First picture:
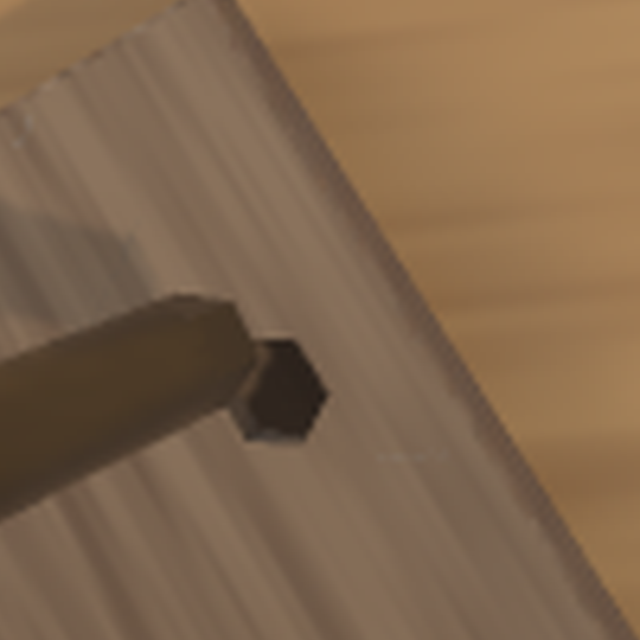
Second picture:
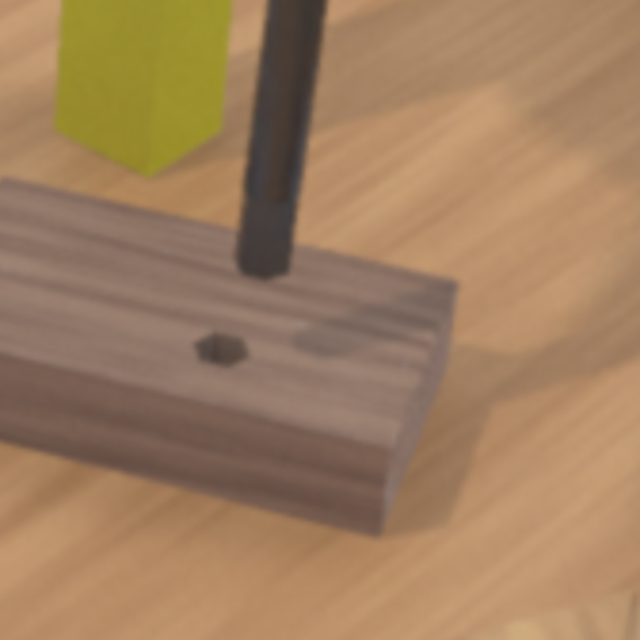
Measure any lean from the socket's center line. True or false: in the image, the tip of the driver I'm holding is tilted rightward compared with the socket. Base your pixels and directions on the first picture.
True

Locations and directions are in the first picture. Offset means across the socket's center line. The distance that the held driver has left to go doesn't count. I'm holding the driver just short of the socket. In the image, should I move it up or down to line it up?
down

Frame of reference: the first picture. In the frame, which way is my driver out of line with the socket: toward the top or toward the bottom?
top

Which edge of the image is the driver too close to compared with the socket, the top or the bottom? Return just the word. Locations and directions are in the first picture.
top

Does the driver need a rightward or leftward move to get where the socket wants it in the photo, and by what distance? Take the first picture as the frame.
Rightward, 2 mm

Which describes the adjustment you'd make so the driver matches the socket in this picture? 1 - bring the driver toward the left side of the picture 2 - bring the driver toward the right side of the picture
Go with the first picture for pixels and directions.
2

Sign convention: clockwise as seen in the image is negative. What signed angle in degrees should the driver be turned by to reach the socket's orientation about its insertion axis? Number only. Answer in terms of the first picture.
6.0

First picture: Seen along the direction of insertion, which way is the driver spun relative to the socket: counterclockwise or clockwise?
It's spun clockwise.

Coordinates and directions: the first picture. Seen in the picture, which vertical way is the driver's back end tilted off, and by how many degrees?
Down, 3.9°

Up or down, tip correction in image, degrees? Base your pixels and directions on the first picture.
Down 3.9°
